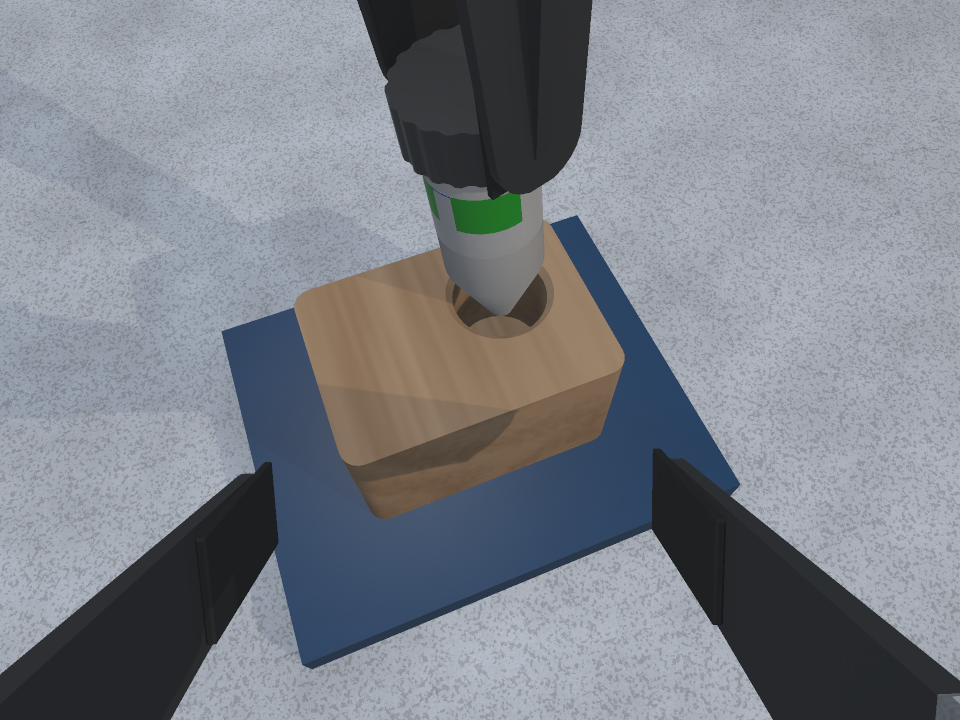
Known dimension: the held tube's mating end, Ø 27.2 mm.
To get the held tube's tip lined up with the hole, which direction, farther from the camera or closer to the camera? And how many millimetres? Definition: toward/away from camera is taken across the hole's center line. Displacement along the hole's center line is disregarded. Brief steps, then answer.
Tip at (501, 306), hole at (499, 292)
Gap along the axis ≈ 0.7 mm
Pushed straight in, it lands at (501, 307)
Its miss has a component of 15.7 px closer to the camera
Scale that way ≈ 2.74 px/mm
Offset = 15.7 / 2.74 = 5.7 mm
=> Farther, 5.7 mm
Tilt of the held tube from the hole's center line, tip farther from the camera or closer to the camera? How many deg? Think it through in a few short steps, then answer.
Tip at (501, 306)
50 mm back along its center line: (484, 186)
If it were straight, that would be at (501, 188)
The difference has a component of 2.7 px farther from the camera
At about 3.16 px/mm, that's 2.7 / 3.16 = 0.9 mm
Its tail end leans asin(0.9 / 50) = 1° that way, so its tip points closer to the camera
=> Closer, 1 deg
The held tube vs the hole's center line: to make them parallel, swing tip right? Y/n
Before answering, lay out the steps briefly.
Tip at (501, 306)
50 mm back along its center line: (484, 186)
If it were straight, that would be at (501, 188)
The difference has a component of 17.5 px left
At about 4.22 px/mm, that's 17.5 / 4.22 = 4.1 mm
Its tail end leans asin(4.1 / 50) = 5° that way, so its tip points right
=> No
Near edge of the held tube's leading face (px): (501, 315)
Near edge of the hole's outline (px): (499, 332)
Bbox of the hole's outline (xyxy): [451, 254, 547, 332]
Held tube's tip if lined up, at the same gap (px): (499, 290)
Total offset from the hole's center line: 5.7 mm
